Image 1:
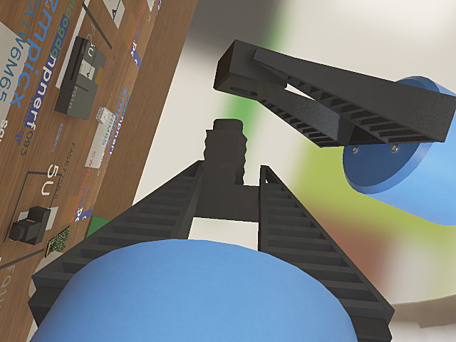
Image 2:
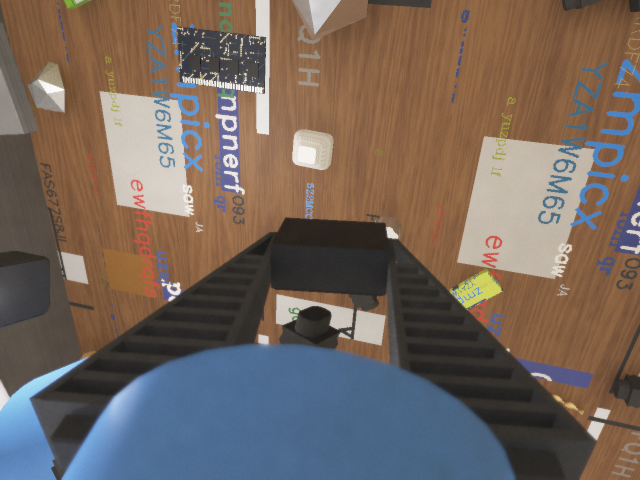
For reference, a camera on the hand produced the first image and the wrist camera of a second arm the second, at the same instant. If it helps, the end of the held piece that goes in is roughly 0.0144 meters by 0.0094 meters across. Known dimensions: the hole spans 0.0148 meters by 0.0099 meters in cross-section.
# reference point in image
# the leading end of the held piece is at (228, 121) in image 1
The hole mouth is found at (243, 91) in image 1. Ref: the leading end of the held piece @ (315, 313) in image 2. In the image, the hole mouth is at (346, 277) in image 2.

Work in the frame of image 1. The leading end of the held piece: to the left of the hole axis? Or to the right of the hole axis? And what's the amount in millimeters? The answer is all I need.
4 mm left
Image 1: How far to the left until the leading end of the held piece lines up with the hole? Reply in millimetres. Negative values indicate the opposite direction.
-4
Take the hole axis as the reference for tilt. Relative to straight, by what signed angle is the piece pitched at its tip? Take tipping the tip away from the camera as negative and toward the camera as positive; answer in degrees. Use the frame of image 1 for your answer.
-9°
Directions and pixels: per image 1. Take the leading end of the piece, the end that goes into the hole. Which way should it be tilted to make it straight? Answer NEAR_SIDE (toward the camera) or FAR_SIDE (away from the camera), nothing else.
NEAR_SIDE
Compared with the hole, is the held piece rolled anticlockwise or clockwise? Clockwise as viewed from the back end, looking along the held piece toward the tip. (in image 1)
anticlockwise
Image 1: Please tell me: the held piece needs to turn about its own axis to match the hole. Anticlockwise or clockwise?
clockwise
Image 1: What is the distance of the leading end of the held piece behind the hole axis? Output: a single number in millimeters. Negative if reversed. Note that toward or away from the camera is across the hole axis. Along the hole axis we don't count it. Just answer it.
-12
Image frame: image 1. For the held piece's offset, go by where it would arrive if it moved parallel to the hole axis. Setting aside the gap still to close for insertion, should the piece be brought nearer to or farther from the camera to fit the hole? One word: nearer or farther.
farther
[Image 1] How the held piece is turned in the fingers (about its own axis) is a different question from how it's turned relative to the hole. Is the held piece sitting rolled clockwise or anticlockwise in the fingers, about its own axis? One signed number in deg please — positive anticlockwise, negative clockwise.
14
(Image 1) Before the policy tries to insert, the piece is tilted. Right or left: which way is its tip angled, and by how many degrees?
Left, 6 degrees
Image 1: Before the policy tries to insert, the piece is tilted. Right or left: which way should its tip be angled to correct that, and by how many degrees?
Right, 6 degrees
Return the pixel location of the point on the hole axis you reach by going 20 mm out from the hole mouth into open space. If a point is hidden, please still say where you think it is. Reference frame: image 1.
(236, 129)
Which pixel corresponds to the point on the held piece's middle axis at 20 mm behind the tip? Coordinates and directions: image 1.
(224, 161)
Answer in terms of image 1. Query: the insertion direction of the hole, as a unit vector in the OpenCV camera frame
[0.19, -0.98, -0.01]
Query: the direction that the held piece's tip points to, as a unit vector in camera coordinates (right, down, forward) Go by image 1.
[0.09, -0.99, 0.14]
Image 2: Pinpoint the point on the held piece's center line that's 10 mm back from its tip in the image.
(310, 336)
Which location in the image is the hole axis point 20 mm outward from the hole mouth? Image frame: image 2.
(343, 328)
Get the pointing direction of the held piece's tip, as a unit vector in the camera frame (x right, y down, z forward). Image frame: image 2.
[0.21, -0.93, -0.29]
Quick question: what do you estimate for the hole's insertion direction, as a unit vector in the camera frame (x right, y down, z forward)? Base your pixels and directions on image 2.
[0.03, -0.94, -0.34]
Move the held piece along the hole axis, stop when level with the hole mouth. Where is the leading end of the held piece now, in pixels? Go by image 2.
(316, 267)
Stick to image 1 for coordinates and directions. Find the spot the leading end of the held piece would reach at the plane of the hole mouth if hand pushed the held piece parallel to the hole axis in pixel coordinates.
(235, 84)
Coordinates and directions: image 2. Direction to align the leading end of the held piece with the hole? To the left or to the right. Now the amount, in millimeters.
10 mm right
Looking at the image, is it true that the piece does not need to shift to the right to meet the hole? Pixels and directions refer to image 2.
No
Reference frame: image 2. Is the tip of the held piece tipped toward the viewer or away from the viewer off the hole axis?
away
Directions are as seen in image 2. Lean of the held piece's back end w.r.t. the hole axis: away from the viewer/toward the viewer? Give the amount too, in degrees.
3° toward
